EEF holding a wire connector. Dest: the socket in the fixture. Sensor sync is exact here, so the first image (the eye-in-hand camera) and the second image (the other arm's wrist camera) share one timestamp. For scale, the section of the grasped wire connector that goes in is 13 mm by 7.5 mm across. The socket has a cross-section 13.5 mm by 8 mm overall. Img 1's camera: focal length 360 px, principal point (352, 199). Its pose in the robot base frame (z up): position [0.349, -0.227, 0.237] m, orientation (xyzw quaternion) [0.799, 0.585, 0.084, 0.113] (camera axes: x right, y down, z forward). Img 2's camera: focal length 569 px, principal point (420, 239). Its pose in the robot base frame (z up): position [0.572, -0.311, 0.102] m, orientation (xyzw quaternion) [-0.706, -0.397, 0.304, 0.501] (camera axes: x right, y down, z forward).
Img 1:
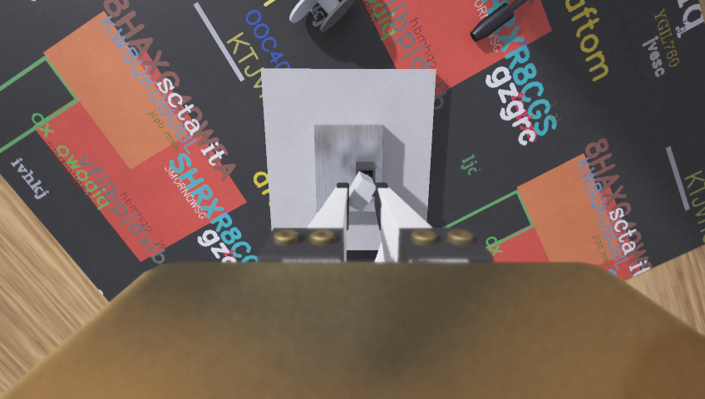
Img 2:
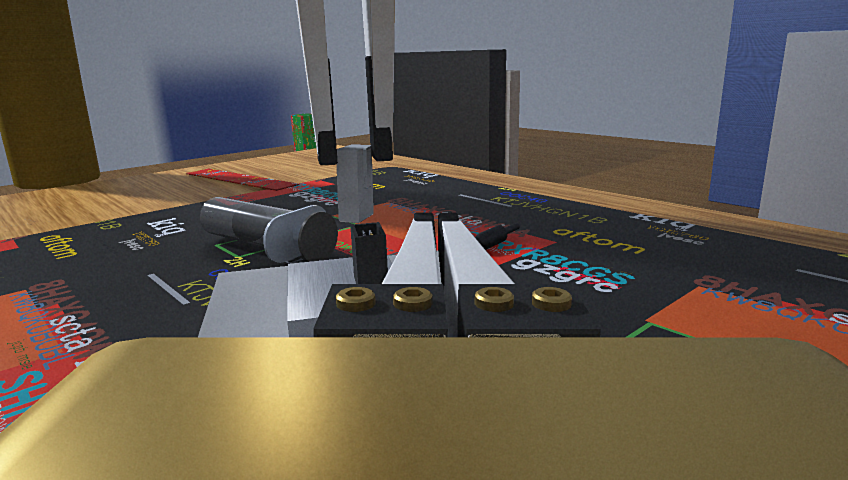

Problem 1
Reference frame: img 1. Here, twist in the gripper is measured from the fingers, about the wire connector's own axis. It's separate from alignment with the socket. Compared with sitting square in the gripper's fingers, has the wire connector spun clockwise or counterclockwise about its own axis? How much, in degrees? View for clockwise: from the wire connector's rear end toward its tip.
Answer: 29° clockwise

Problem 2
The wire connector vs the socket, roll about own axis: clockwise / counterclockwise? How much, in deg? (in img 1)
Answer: 29° clockwise

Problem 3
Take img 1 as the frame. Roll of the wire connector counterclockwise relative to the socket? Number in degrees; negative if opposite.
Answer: -29

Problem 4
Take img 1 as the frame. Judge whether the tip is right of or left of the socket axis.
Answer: Left

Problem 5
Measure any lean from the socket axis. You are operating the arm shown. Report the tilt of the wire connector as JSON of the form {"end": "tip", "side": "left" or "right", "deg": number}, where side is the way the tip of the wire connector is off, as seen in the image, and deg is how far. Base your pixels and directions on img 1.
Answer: {"end": "tip", "side": "left", "deg": 2}

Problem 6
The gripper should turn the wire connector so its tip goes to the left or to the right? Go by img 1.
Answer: So the tip goes to the right.

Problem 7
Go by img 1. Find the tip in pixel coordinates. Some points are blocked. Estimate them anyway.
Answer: (359, 184)

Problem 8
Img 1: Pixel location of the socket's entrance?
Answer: (365, 182)

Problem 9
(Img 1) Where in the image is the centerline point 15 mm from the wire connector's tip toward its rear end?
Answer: (361, 191)

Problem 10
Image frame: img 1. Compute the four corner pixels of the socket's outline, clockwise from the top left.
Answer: (358, 170), (373, 170), (372, 194), (358, 194)

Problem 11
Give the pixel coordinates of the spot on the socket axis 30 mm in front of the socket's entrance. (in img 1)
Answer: (368, 197)

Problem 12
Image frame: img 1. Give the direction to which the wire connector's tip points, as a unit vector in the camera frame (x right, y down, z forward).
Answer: [-0.04, -0.26, 0.97]

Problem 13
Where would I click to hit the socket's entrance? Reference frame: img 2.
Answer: (367, 229)

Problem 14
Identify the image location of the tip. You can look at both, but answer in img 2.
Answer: (356, 218)

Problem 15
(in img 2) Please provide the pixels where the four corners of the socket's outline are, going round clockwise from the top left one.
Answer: (354, 225), (376, 223), (381, 234), (358, 236)

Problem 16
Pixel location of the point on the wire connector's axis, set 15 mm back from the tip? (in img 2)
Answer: (355, 175)

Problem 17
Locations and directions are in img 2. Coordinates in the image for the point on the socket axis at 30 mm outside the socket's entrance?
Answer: (362, 144)

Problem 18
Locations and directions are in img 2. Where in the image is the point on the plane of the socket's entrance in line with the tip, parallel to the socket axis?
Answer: (357, 230)

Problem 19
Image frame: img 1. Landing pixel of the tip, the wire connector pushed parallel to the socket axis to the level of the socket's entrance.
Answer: (359, 182)

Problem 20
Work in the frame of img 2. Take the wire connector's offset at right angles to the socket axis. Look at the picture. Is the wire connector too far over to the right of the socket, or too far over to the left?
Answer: left

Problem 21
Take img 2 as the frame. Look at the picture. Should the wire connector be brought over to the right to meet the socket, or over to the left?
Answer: right
